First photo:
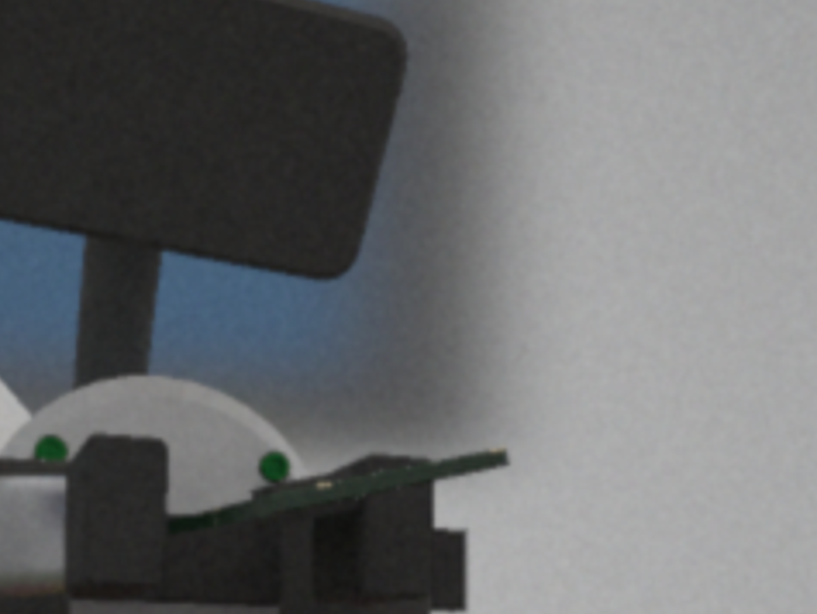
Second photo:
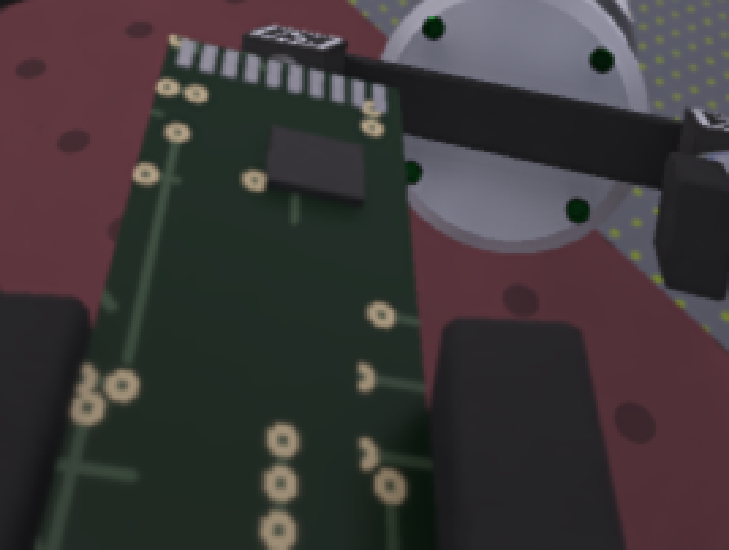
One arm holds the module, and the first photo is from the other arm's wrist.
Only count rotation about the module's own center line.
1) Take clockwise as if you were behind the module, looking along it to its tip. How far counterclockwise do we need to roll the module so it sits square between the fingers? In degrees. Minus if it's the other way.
+14
